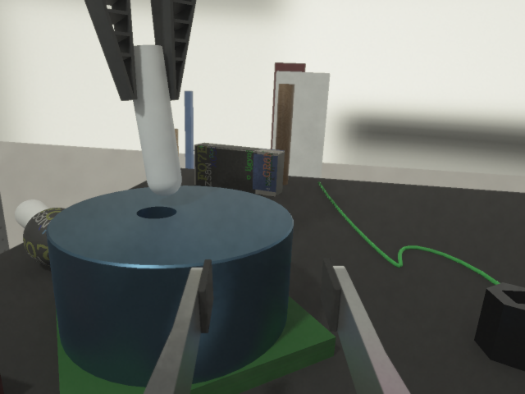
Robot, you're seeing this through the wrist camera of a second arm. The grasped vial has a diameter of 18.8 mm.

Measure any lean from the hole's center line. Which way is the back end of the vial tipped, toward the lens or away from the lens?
Away from the lens

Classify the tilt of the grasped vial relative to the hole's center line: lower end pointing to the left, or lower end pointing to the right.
right

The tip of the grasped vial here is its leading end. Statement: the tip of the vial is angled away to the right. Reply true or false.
true

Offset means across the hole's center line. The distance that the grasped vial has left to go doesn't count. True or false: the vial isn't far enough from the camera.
False

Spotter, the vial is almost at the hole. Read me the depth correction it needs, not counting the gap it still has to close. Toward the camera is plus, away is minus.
+12.7 mm

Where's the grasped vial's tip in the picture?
(167, 195)

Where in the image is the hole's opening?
(156, 212)

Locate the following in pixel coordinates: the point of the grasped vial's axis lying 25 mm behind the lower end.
(160, 151)

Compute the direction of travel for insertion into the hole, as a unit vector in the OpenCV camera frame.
[-0.04, 0.96, 0.28]

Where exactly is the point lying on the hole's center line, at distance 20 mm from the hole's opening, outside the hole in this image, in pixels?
(155, 175)

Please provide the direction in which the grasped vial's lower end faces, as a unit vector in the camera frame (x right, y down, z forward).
[0.09, 0.96, 0.27]

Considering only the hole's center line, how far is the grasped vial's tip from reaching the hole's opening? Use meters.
0.0056 m

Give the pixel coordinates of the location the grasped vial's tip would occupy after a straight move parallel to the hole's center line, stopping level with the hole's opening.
(167, 204)
